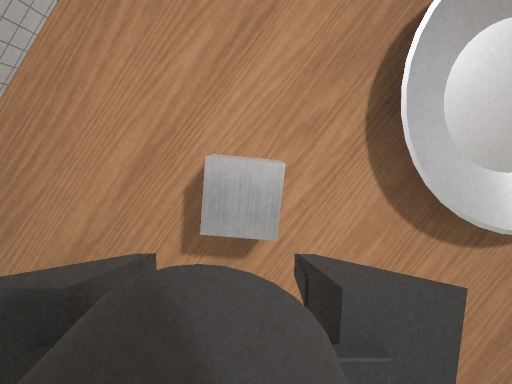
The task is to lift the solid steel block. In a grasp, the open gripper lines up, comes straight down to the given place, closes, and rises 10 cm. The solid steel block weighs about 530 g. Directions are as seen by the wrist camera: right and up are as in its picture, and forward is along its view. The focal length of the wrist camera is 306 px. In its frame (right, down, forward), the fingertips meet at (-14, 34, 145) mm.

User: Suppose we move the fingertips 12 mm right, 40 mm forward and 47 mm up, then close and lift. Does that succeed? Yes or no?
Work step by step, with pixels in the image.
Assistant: Open fingertips: (198, 169) and (305, 170)
Their height above the table: 16 mm
Way in: clear.
The fingers overlap it by 20 mm from their tips.
Width at the pads: 43 mm
Once gripped, the pads press on it head-on.
Weight: about 530 g
Center of mass: (242, 194), 15 mm horizontally from the middle of where it's gripped
The pads can hold that.
Answer: Yes
